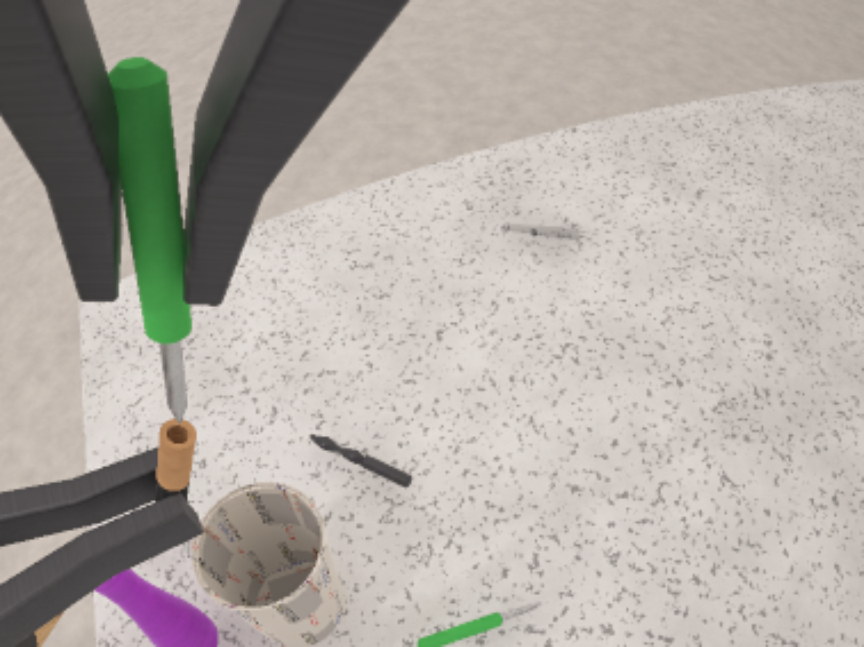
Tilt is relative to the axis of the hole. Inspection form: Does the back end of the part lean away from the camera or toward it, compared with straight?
The back end leans 2° away from the camera.

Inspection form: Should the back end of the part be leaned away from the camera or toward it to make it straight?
The back end should be leaned 2° toward the camera.

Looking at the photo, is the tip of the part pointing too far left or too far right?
It's pointing too far right.

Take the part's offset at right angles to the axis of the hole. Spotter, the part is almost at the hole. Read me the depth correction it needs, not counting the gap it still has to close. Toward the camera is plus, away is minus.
-5.0 mm

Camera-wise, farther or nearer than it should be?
Nearer

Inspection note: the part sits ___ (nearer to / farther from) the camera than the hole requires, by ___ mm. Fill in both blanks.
Nearer to, 5.0 mm
